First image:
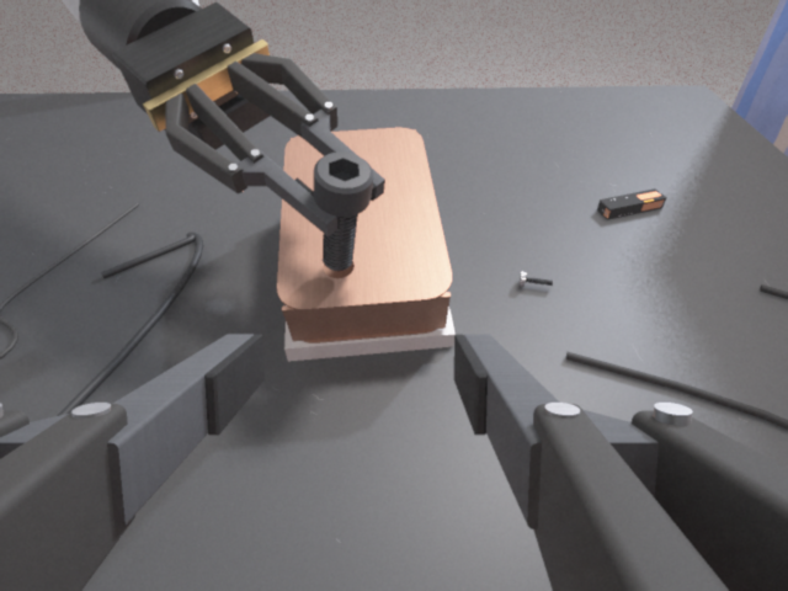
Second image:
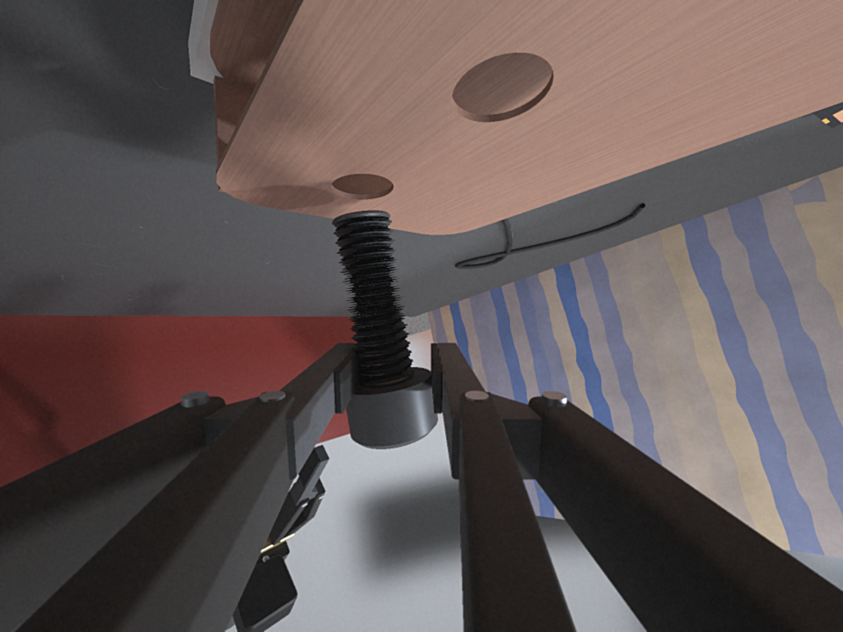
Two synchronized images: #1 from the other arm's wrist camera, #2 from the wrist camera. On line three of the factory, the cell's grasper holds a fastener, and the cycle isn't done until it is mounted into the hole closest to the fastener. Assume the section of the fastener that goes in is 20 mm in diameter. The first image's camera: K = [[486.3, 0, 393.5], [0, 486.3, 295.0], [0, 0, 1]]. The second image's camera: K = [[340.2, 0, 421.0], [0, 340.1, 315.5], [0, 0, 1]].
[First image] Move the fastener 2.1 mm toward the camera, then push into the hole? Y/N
No. That move goes the wrong way. Tilt the fastener's back end 7.9° left and 3.6° away from the camera, pivoting on its tip. Shift the fastener 2.1 mm away from the camera. Then guide it straight in.
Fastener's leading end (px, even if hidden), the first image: (337, 259)
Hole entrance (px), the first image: (338, 266)
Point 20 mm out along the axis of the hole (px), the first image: (335, 245)
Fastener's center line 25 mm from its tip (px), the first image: (339, 233)
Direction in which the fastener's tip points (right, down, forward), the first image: [-0.14, 0.56, 0.82]
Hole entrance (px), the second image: (362, 187)
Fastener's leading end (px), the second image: (361, 217)
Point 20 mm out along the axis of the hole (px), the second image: (366, 248)
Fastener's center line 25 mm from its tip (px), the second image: (373, 291)
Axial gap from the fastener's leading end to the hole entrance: 9.2 mm
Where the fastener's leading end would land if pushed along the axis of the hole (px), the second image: (359, 190)
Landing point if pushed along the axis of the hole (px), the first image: (339, 268)
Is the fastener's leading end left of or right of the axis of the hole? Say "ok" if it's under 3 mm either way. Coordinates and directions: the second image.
ok
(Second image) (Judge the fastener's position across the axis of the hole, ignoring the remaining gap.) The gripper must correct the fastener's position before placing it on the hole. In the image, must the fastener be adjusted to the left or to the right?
To the right
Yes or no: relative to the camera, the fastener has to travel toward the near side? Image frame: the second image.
Yes
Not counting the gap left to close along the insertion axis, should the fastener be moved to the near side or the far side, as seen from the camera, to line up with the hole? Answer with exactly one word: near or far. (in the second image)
near
